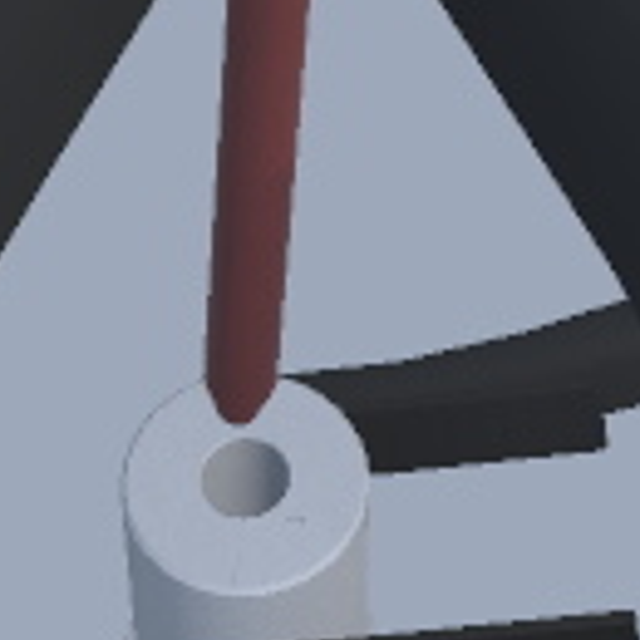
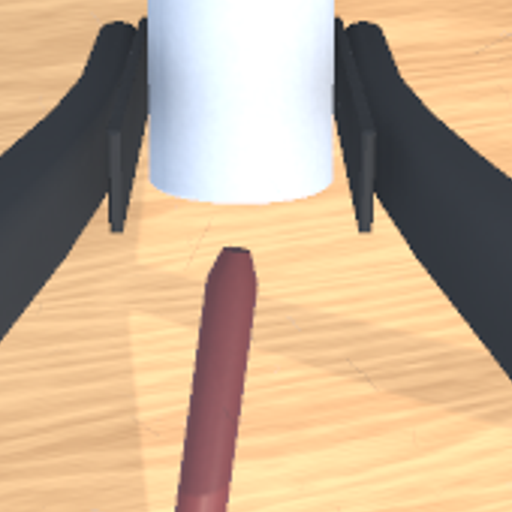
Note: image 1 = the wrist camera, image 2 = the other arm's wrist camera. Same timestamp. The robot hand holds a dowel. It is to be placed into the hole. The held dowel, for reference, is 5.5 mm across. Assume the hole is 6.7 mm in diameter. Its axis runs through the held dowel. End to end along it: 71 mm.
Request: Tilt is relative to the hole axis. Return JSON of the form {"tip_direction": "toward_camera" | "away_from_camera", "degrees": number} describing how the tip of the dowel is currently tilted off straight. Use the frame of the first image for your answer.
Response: {"tip_direction": "toward_camera", "degrees": 8}
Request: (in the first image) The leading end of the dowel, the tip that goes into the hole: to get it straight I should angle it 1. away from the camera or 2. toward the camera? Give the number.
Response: 1
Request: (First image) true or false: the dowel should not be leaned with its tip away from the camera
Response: false
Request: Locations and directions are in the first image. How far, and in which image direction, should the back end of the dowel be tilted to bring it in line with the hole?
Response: 5° to the left
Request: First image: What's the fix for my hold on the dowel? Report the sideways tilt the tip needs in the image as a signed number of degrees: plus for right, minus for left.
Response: 5°
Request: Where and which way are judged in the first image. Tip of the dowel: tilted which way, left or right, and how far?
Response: 5° to the left
